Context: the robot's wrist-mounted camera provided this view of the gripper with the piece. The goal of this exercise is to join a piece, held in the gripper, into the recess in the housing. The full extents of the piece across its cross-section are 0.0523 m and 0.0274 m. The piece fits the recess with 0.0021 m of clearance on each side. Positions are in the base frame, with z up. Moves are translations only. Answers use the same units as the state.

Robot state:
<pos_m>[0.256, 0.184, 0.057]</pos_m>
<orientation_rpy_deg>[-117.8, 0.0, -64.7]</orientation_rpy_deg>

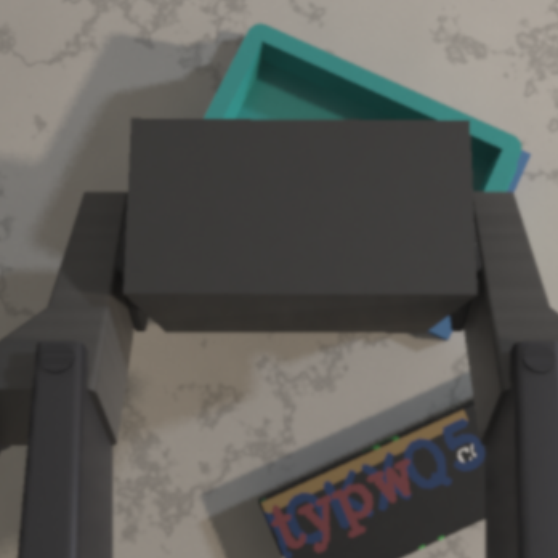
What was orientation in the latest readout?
[-117.8, 0.0, -64.7]
